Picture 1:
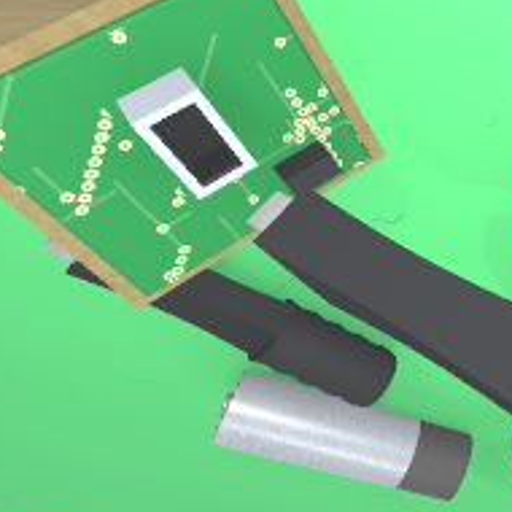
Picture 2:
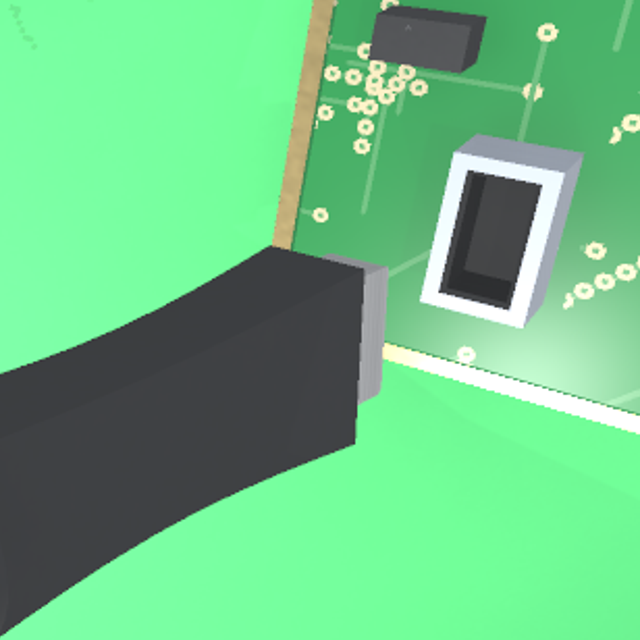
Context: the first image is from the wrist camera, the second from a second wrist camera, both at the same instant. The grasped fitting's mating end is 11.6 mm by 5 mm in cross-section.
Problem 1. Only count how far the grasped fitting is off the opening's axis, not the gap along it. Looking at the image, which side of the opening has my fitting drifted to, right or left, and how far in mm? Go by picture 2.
Left, 3.0 mm

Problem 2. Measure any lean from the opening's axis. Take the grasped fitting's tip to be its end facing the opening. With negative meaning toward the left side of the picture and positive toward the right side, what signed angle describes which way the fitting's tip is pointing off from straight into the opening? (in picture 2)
+14°

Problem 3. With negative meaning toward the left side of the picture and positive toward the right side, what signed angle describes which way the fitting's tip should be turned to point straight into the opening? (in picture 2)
-14°

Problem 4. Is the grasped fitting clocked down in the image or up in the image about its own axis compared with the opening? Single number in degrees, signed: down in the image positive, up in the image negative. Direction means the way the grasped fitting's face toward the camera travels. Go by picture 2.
-7

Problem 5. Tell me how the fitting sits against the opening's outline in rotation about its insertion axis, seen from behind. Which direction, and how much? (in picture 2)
Counterclockwise, 7 degrees
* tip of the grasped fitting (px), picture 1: (289, 230)
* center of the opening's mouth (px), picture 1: (199, 146)
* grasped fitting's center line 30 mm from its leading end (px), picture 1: (451, 326)
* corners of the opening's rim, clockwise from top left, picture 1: (154, 127), (192, 106), (239, 163), (204, 184)
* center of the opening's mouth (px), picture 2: (488, 240)
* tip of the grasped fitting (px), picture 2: (358, 321)
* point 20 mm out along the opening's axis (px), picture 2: (418, 310)
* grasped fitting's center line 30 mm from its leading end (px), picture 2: (105, 444)
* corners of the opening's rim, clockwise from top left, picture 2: (471, 175), (535, 188), (505, 304), (444, 289)
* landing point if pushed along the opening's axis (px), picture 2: (454, 232)
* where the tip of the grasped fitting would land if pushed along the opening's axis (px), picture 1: (219, 135)

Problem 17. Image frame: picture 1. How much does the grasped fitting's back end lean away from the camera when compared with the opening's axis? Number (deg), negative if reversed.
-4

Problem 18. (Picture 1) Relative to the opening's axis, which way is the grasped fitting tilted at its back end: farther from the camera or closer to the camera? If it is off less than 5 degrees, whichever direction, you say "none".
none

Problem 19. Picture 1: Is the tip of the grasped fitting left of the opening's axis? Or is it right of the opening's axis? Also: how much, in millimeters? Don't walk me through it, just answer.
right, 3.0 mm
